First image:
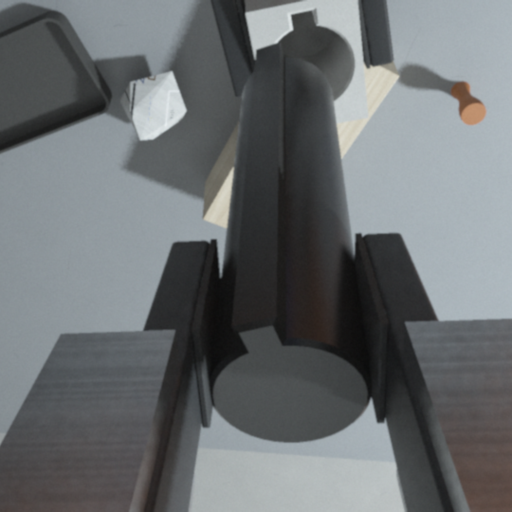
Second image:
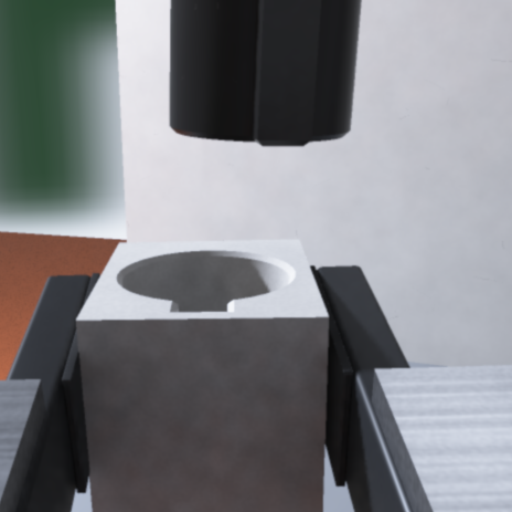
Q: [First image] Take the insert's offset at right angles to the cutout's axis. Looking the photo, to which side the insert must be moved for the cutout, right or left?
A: Right
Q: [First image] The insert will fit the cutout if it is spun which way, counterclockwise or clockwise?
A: clockwise
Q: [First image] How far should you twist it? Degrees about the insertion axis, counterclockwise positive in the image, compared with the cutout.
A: -8
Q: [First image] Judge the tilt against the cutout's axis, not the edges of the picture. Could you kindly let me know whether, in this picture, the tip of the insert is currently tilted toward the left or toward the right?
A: The tip is tilted toward the right.
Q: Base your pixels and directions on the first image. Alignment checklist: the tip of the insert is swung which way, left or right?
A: right
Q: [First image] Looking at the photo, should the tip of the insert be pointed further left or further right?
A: It should be pointed further left.
